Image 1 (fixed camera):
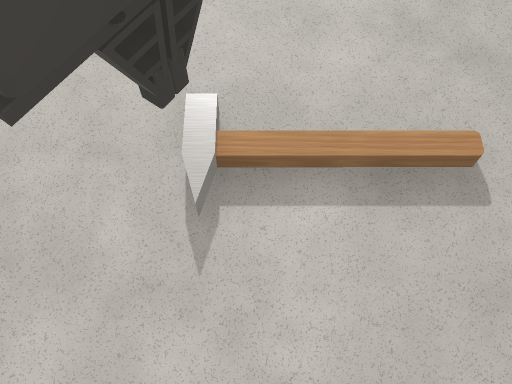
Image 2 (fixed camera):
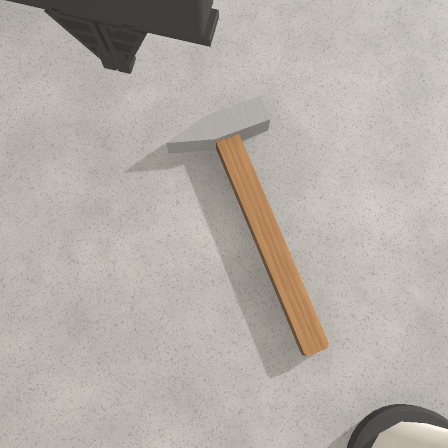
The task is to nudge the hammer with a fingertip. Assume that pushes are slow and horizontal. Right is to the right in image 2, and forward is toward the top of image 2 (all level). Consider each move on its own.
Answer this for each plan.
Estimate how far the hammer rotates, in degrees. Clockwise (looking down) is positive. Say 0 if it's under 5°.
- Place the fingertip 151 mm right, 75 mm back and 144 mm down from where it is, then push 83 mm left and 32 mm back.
26
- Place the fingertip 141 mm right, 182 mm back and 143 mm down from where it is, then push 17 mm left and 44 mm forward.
0
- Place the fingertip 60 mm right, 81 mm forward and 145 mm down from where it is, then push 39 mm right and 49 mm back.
31
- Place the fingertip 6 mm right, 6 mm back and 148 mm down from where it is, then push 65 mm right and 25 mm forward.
0
